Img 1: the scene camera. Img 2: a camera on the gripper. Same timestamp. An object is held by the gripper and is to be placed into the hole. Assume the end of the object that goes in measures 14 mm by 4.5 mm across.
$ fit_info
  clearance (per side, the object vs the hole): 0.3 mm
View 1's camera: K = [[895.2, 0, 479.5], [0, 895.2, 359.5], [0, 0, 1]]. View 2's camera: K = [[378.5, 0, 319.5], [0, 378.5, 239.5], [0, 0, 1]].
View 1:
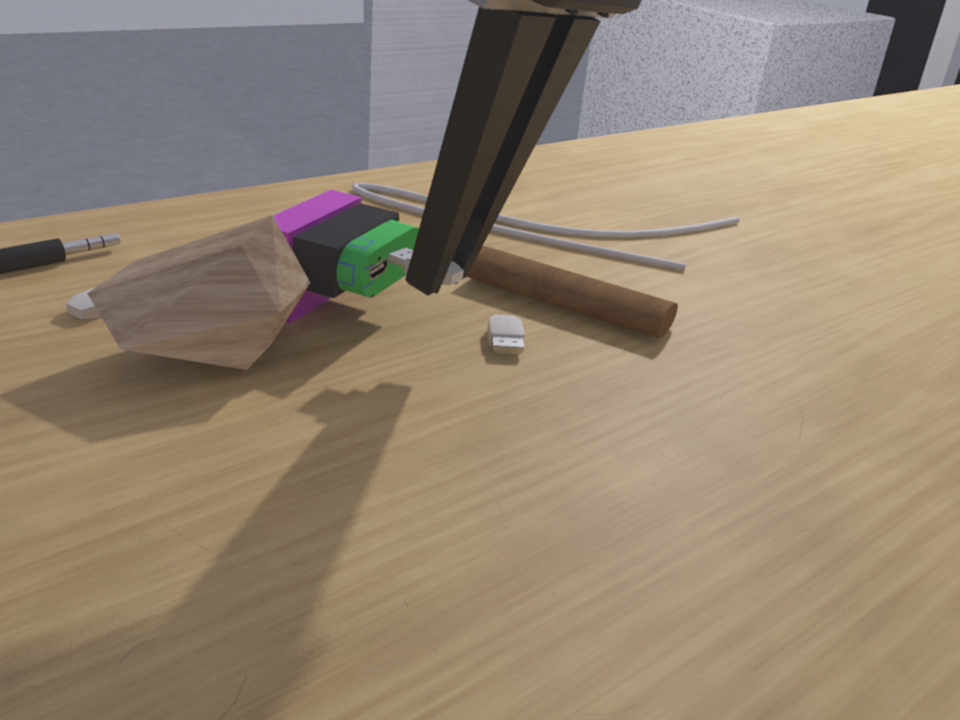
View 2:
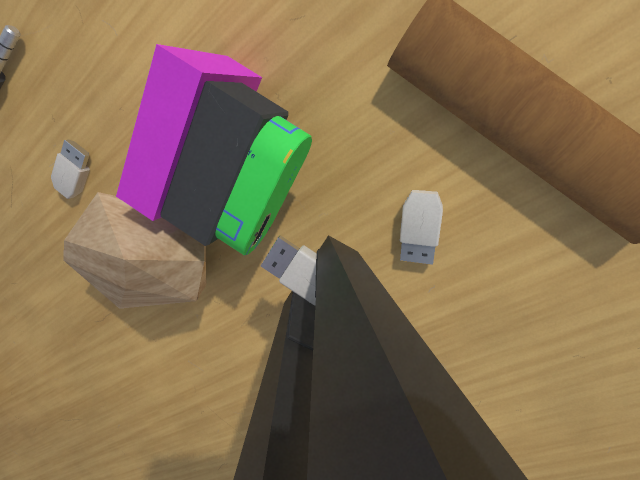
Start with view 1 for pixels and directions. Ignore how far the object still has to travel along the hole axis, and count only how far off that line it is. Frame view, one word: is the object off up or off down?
up
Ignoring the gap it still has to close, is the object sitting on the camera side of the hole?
Yes
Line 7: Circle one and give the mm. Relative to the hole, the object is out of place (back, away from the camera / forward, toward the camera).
Forward, toward the camera, 4.1 mm
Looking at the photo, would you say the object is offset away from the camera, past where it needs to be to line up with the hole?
No
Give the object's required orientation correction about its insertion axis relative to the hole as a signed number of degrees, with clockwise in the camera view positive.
-7°
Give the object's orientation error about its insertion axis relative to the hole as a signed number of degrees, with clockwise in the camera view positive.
7°
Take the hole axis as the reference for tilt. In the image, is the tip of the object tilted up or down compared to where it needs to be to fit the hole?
up
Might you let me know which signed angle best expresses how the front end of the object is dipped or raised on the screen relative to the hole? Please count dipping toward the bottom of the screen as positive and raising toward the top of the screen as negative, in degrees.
-4°
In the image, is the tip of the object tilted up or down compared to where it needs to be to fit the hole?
up
